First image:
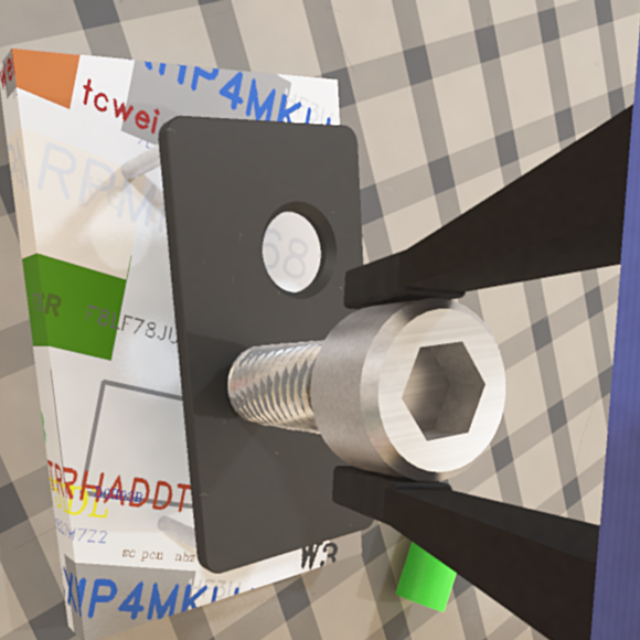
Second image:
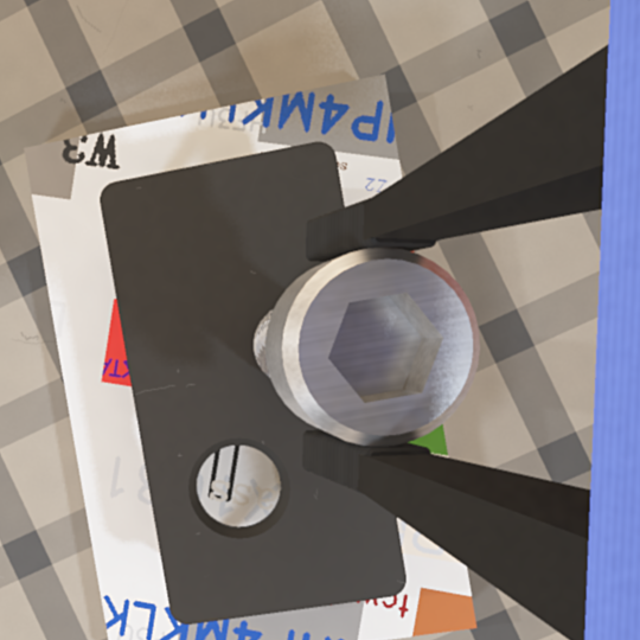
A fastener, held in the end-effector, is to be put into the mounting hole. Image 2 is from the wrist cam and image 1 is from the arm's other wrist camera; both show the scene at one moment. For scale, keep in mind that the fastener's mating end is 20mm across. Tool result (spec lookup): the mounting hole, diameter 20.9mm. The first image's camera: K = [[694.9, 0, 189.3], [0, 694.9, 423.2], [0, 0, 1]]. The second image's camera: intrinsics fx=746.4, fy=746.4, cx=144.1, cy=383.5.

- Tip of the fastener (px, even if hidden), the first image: (261, 385)
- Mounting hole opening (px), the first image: (300, 250)
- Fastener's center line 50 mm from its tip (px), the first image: (391, 389)
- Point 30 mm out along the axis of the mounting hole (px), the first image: (384, 234)
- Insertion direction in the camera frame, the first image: [-0.49, -0.10, 0.87]
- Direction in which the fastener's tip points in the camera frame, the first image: [-0.38, -0.07, 0.92]
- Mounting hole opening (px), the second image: (239, 488)
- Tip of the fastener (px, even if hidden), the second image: (293, 344)
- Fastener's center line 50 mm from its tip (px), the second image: (358, 346)
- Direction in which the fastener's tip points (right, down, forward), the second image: [-0.02, -0.06, 1.00]
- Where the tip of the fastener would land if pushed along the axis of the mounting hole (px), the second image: (291, 345)
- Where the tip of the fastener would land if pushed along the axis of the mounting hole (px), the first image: (251, 384)

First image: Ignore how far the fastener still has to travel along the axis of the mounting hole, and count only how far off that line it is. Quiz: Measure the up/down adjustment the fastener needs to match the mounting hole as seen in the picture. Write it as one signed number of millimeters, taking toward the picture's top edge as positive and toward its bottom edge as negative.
+33.3 mm

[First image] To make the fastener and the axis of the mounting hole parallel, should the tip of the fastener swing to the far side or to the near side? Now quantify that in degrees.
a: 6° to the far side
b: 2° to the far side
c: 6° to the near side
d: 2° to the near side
c

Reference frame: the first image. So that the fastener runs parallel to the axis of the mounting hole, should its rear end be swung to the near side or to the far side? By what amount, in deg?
Far side, 6°

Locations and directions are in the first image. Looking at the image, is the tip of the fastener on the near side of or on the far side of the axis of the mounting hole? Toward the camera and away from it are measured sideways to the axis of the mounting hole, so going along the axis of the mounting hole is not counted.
Near side
